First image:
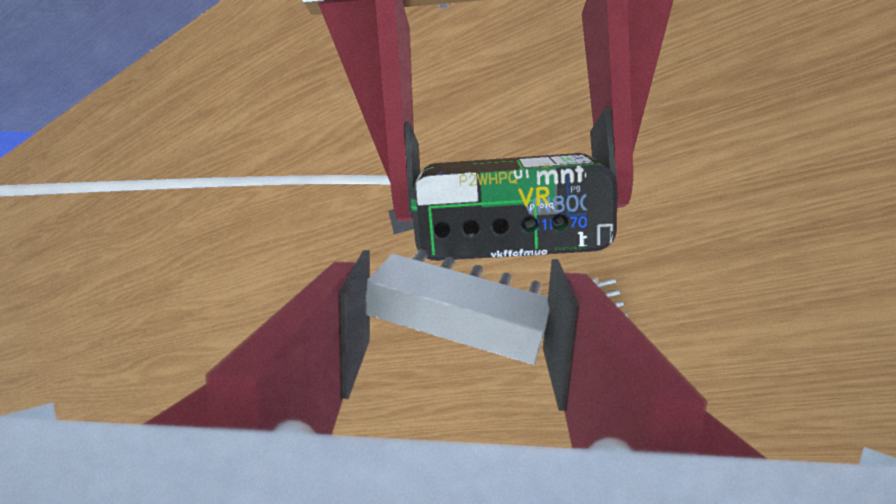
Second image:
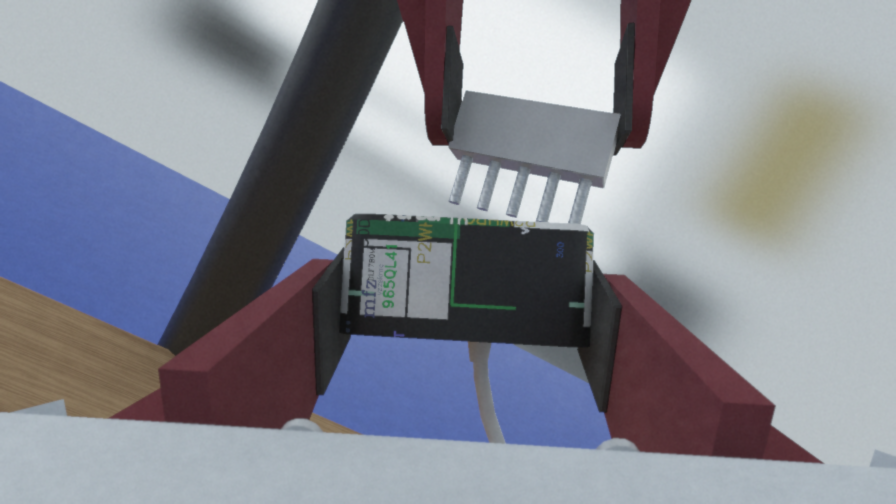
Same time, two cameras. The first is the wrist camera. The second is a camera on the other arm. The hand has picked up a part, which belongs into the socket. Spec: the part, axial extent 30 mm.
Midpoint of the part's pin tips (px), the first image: (478, 270)
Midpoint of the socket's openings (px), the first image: (500, 226)
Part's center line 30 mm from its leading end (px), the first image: (449, 322)
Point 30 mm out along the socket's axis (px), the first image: (507, 260)
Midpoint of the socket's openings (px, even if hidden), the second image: (485, 225)
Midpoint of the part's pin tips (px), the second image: (511, 215)
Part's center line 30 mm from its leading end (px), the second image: (541, 108)
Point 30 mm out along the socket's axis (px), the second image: (491, 102)
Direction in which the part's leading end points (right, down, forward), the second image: [-0.28, 0.95, -0.12]
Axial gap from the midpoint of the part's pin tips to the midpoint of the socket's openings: 4.0 mm
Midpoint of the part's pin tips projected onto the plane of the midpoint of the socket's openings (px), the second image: (510, 231)
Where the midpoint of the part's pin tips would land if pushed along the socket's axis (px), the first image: (477, 265)

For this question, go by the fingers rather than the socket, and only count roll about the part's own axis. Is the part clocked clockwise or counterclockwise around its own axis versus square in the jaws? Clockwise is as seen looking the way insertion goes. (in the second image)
Clockwise

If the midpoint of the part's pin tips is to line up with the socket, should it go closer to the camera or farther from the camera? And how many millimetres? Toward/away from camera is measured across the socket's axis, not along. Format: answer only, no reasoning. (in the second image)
Closer, 10.9 mm

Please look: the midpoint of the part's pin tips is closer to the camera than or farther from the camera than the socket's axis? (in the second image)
Farther

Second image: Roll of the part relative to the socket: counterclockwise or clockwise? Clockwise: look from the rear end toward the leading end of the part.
Clockwise

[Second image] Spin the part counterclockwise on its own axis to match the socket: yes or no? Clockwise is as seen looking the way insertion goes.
Yes

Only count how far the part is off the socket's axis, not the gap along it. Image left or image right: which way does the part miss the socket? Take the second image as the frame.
Image right

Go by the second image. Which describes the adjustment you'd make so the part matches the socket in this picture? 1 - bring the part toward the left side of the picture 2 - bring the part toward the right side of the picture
1

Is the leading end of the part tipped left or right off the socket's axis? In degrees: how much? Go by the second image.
Left, 13°

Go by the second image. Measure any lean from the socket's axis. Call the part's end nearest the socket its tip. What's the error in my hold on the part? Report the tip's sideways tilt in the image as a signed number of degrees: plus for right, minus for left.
-13°

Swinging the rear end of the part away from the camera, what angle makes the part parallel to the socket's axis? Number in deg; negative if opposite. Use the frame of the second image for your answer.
-5

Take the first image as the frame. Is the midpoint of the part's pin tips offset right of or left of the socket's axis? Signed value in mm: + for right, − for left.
-7.4

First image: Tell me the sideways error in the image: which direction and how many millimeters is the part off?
Left, 7.4 mm
